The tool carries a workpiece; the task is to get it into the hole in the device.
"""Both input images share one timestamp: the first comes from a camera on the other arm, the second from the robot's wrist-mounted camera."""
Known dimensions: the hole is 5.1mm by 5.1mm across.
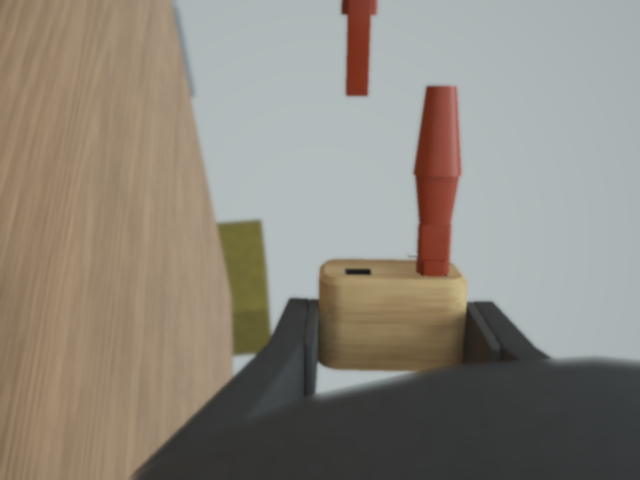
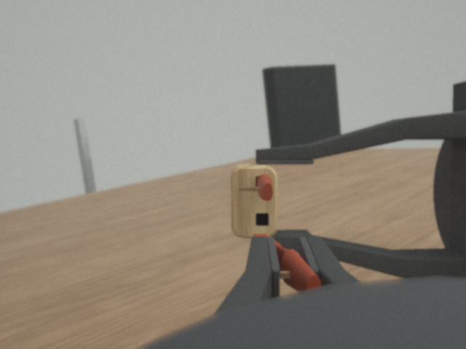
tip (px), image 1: (356, 94)
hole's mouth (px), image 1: (358, 271)
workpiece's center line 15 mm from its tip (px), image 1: (358, 15)
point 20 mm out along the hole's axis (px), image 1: (360, 175)
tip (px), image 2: (259, 240)
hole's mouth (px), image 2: (262, 219)
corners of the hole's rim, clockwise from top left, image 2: (256, 213), (268, 213), (268, 225), (256, 225)
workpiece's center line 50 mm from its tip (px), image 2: (309, 284)
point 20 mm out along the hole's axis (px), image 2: (265, 228)
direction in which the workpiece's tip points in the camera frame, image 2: [-0.17, -0.06, 0.98]
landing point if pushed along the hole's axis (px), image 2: (255, 221)
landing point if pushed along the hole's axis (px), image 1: (352, 268)

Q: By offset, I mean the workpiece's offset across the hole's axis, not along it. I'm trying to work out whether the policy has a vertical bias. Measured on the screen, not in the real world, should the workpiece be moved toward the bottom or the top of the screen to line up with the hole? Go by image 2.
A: Top

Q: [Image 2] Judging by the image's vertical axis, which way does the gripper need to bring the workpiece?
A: Up

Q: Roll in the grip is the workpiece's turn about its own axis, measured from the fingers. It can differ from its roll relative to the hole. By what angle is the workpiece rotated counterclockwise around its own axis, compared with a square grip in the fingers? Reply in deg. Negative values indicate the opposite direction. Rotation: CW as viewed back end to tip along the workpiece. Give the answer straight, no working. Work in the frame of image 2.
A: 0.1

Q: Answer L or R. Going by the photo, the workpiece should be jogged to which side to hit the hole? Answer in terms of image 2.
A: R

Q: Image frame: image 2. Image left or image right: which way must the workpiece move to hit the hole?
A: Image right

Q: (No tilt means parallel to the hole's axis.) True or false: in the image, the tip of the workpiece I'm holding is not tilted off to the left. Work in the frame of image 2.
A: False

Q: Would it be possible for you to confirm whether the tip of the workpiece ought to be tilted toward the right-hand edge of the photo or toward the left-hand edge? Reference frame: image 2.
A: It ought to be tilted toward the right-hand edge.

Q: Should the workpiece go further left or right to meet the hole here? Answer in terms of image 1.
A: right
